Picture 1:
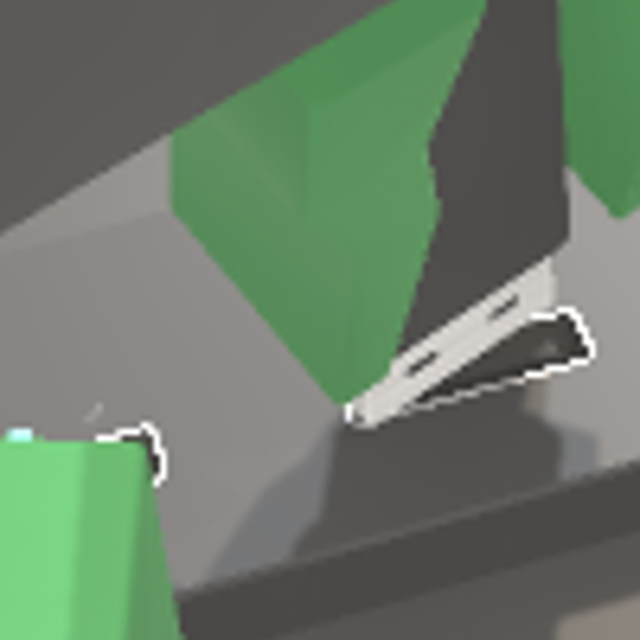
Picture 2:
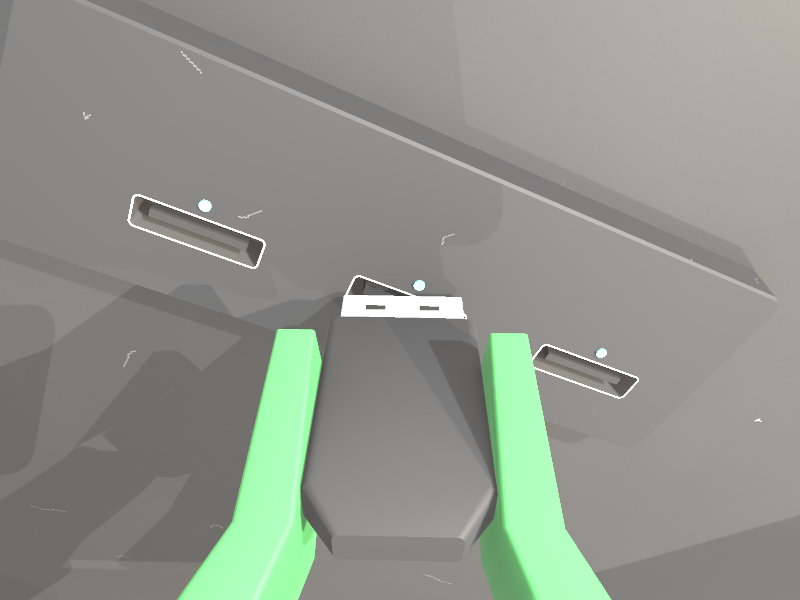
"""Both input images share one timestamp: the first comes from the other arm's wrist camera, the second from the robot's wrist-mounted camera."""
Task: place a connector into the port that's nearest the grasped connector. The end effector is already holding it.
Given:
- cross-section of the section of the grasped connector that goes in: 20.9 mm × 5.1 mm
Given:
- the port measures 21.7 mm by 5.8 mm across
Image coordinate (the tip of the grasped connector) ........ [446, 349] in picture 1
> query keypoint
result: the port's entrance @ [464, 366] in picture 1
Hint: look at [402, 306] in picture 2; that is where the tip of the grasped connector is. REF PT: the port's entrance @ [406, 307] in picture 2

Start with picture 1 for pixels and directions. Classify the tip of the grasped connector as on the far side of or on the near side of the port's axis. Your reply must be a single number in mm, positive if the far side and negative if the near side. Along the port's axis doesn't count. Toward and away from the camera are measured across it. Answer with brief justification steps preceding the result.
Picture 1: leading end at [446, 349], port at [464, 366]
Picture 2: leading end at [402, 306], port at [406, 307]
Let g be the gap along the axis, d the offset away from picture 1's camera, and s the offset to the right in picture 1
s ≈ -1.4 mm
In picture 1 it looks 1.6 mm out along the axis: 0.67 g + 0.74 d = 1.6
In picture 2 it looks -0.3 mm out along the axis: 0.61 g - 0.64 d + 0.47 s = -0.3
Solving: g = 1.5 mm, d = 0.8 mm
So: 0.8

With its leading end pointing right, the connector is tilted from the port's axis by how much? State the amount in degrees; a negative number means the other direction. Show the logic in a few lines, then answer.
Leading end at [446, 349]
10 mm back along its center line: [438, 269]
If it were straight, that would be at [438, 269]
The difference has a component of 0.0 px right
At about 11.88 px/mm, that's 0.0 / 11.88 = 0.0 mm
Its rear end leans asin(0.0 / 10) = 0° that way
So: 0

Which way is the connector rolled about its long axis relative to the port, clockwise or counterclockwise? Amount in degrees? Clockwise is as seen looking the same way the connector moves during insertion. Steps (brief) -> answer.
Across its leading end, its midline runs from [353, 413] to [536, 289]
Matched to the port, that would run from [331, 382] to [560, 318]
So it's rolled about 23° counterclockwise
So: 23° counterclockwise

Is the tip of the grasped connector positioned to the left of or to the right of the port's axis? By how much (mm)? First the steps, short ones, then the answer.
Leading end at [446, 349], port at [464, 366]
Gap along the axis ≈ 1.5 mm
Pushed straight in, it lands at [448, 361]
Its miss has a component of 16.0 px left
Scale that way ≈ 11.44 px/mm
Offset = 16.0 / 11.44 = 1.4 mm
So: 1.4 mm left
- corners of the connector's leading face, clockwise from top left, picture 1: [335, 396], [517, 274], [555, 304], [372, 429]
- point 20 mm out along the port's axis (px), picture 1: [448, 202]
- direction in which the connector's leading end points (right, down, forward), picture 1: [0.07, 0.68, 0.73]
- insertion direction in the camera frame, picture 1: [0.07, 0.68, 0.73]
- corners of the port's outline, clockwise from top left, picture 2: [356, 275], [466, 315], [452, 337], [344, 299]
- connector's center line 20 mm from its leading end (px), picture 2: [401, 385]
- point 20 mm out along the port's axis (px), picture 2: [405, 385]
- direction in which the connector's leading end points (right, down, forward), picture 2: [0.02, -0.60, 0.80]
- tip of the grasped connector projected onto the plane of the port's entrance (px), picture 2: [402, 301]
